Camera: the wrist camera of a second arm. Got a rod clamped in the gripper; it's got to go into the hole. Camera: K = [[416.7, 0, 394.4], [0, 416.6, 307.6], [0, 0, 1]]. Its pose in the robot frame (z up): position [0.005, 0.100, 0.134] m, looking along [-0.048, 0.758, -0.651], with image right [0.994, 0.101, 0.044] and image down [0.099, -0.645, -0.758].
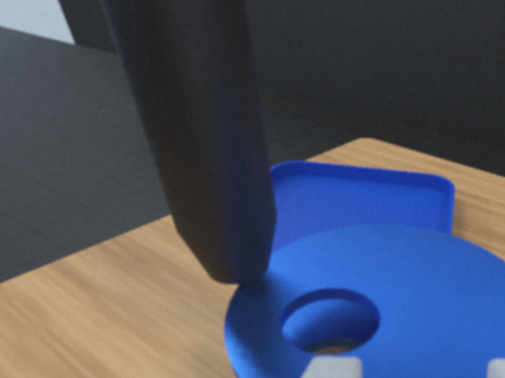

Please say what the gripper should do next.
Shift the rod 26.5 mm right and 29.8 mm closer to the camera. Then slide it straight in.
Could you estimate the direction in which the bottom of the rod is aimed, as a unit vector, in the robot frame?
[0.00, -0.01, -1.00]
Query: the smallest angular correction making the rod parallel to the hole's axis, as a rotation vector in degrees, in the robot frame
[0, 0, 0]
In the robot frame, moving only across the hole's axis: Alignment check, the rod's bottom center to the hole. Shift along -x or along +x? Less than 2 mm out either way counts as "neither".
+x
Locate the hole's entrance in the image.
(330, 318)
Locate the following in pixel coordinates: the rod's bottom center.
(239, 267)
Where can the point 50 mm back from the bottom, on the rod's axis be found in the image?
(203, 115)
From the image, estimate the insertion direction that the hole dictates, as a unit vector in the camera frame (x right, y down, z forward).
[-0.04, 0.76, 0.65]
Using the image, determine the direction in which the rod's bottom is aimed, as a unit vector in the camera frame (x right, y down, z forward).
[-0.05, 0.76, 0.65]
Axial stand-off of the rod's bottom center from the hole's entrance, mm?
3.9 mm
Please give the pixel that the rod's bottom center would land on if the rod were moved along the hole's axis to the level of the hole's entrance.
(241, 276)
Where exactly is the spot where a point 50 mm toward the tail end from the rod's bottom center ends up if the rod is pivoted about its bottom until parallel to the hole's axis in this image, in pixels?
(202, 115)
